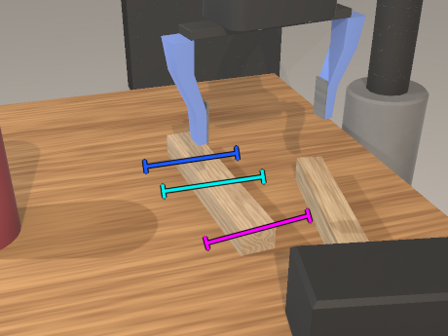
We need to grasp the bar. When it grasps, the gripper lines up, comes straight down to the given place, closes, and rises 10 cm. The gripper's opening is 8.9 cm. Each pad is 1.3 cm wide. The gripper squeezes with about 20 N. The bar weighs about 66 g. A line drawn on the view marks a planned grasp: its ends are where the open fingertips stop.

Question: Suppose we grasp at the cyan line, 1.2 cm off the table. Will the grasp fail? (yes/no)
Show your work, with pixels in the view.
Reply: Open fingertips: [163, 191] and [263, 176]
Way in: clear.
The fingers overlap it by 1.0 cm from their tips.
Width at the pads: 2.8 cm
Once gripped, the pads press on it about 5° from head-on.
Weight: about 66 g
Center of mass: [214, 184], 0.1 cm horizontally from the middle of where it's gripped
The pads can hold that.
Answer: no
